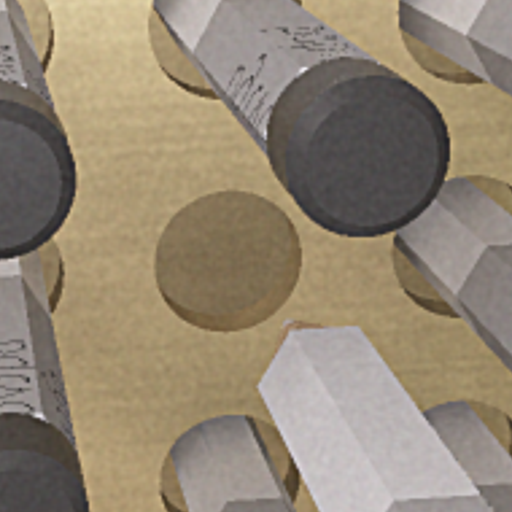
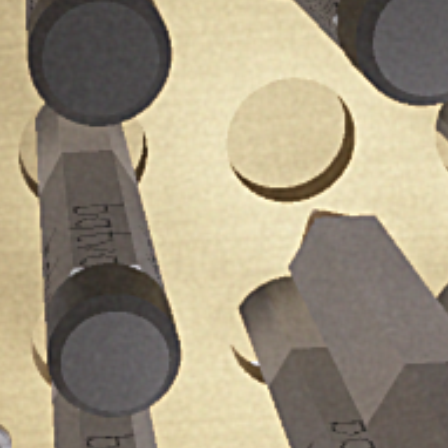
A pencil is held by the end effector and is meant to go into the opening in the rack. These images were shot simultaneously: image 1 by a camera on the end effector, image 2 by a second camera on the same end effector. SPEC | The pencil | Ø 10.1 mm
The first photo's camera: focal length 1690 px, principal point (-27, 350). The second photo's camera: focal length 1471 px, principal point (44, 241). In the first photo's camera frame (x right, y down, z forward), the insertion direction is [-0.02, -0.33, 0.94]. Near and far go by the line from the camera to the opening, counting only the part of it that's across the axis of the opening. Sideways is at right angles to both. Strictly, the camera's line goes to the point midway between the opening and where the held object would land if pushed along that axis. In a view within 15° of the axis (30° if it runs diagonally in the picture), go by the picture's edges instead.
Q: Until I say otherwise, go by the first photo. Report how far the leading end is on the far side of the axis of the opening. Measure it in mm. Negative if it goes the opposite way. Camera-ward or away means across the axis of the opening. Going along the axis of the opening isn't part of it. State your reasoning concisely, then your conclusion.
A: The first photo: leading end at (288, 324), opening at (228, 262)
The second photo: leading end at (315, 213), opening at (291, 141)
Let g be the gap along the axis, d the offset away from the first photo's camera, and s the offset to the right in the first photo
s ≈ 1.8 mm
In the first photo it looks 7.0 mm out along the axis: 0.33 g + 0.94 d - 0.02 s = 7.0
In the second photo it looks 7.1 mm out along the axis: 0.32 g - 0.95 d - 0.05 s = 7.1
Solving: g = 21.9 mm, d = -0.2 mm
=> -0.2
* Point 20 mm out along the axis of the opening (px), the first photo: (266, 329)
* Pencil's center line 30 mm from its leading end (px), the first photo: (376, 469)
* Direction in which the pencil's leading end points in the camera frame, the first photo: [-0.02, -0.33, 0.94]
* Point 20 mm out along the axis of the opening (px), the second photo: (327, 197)
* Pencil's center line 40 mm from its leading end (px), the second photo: (425, 395)
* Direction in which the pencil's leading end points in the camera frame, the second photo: [-0.02, -0.33, 0.94]
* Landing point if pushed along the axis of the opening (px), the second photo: (276, 150)
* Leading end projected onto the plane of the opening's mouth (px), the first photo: (244, 251)
